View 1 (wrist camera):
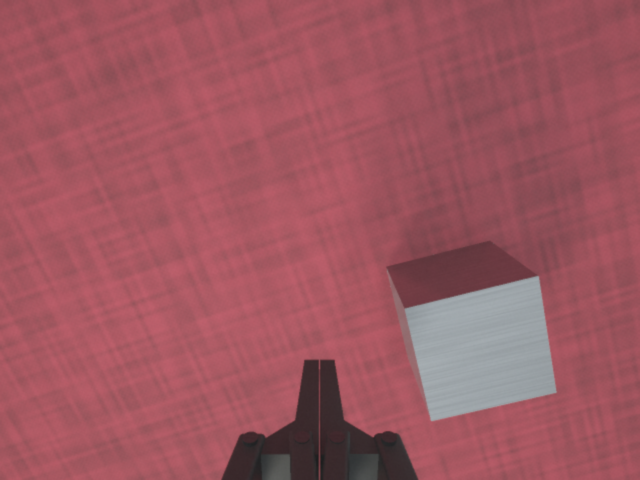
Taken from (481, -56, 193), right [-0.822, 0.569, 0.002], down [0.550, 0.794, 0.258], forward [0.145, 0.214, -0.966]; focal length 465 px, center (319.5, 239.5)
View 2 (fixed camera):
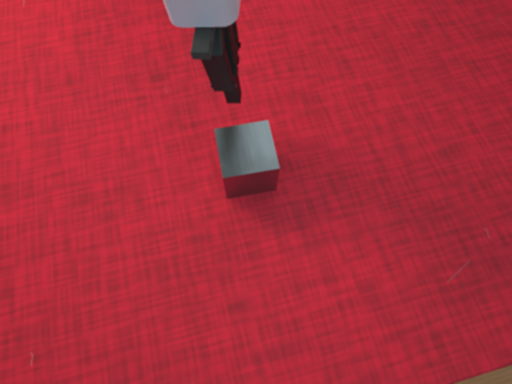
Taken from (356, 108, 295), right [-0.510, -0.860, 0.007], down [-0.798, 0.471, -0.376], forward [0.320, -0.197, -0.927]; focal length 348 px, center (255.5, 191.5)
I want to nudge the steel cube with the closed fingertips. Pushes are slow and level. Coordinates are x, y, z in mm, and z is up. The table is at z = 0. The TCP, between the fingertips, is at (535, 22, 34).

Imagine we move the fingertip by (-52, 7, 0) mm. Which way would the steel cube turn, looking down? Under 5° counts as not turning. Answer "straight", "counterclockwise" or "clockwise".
clockwise

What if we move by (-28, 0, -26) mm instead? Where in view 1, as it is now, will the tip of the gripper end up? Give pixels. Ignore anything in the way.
(373, 308)
